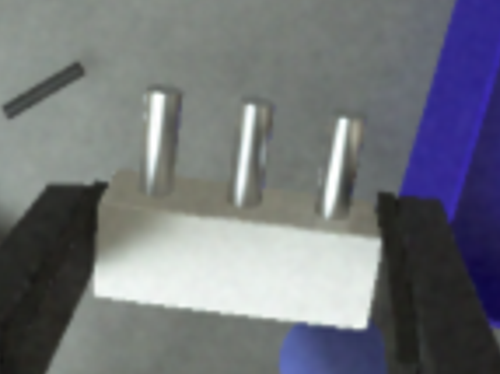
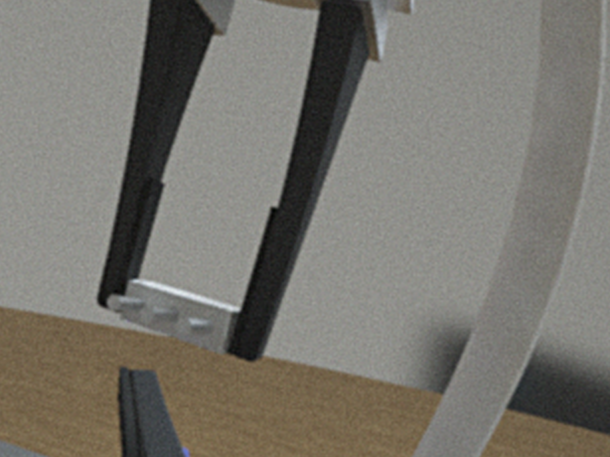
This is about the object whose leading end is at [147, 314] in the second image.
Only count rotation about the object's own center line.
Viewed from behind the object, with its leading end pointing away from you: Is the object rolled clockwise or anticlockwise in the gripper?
Clockwise
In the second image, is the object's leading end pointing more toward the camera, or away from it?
Toward
